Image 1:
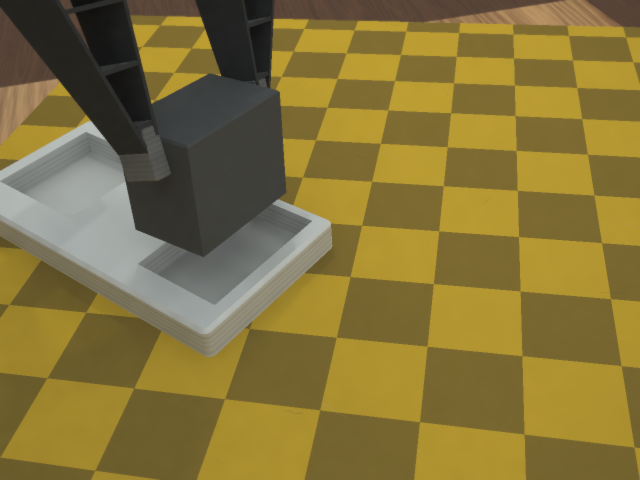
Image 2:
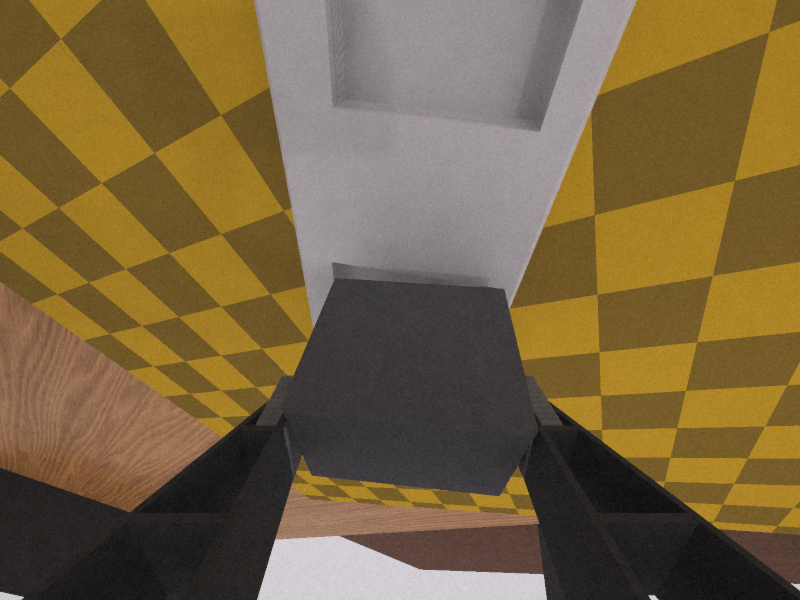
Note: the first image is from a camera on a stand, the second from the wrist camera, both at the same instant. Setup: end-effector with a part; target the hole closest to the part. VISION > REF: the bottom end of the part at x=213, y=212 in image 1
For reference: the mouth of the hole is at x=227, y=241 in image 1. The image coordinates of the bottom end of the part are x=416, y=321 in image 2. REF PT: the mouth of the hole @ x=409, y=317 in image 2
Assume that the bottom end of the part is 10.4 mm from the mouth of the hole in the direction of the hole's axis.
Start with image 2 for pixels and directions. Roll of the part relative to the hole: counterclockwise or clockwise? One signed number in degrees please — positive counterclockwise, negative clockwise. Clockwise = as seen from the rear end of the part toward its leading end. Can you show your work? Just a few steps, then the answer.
Across its leading end, its midline runs from x=344, y=316 to x=490, y=326
Matched to the hole, that would run from x=344, y=312 to x=489, y=329
So it's rolled about 4° counterclockwise
Final answer: 4

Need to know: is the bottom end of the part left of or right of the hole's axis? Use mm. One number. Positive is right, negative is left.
2.8

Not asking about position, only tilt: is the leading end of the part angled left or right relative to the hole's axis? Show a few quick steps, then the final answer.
Leading end at x=416, y=321
50 mm back along its center line: x=404, y=456
If it were straight, that would be at x=389, y=456
The difference has a component of 14.1 px right
At about 3.86 px/mm, that's 14.1 / 3.86 = 3.7 mm
Its rear end leans asin(3.7 / 50) = 4° that way, so its leading end points left
Final answer: Left

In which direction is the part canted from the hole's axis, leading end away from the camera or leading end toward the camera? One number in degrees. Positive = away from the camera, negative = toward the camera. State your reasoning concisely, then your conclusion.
Leading end at x=416, y=321
50 mm back along its center line: x=404, y=456
If it were straight, that would be at x=389, y=456
The difference has a component of 2.2 px toward the camera
At about 1.56 px/mm, that's 2.2 / 1.56 = 1.4 mm
Its rear end leans asin(1.4 / 50) = 2° that way, so its leading end points away from the camera
Final answer: 2

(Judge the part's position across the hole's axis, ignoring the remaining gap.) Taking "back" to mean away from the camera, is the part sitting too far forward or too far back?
too far forward
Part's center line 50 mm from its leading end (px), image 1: x=199, y=107
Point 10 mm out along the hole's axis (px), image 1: x=224, y=223
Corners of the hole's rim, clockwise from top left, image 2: x=331, y=262, x=501, y=289, x=474, y=363, x=339, y=339
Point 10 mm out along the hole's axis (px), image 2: x=405, y=334
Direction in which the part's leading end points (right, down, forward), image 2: [0.10, -0.65, 0.75]
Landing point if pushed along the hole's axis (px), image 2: x=419, y=303
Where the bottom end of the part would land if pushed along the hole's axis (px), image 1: x=217, y=230

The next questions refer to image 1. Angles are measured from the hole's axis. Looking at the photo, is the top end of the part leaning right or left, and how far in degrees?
Right, 2°

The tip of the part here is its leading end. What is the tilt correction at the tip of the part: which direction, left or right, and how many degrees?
Right, 2°
